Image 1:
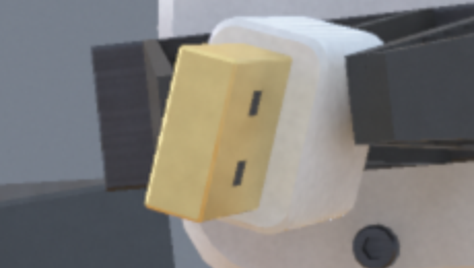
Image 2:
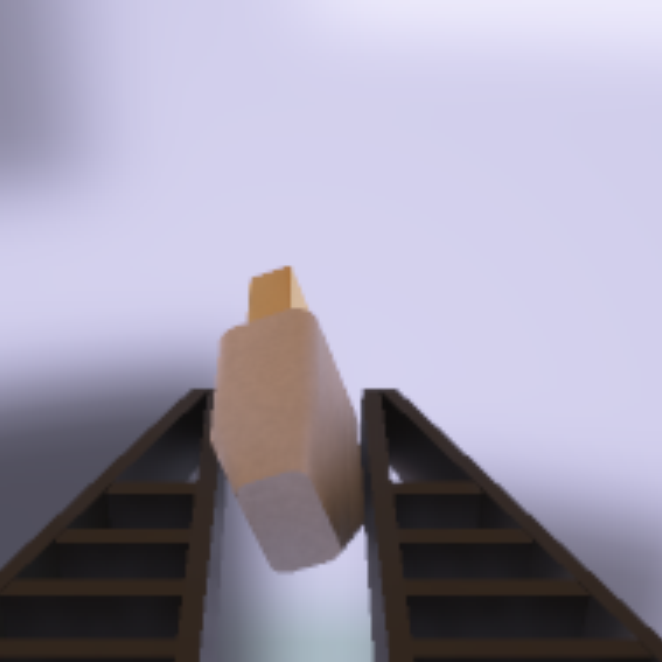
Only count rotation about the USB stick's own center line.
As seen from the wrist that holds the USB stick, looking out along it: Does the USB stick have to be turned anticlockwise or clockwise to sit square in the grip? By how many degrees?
clockwise, 20 degrees
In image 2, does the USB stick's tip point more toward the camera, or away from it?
away
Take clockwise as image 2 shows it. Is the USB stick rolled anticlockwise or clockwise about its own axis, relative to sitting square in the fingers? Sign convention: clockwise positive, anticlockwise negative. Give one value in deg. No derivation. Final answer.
-20
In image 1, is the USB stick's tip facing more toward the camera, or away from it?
toward
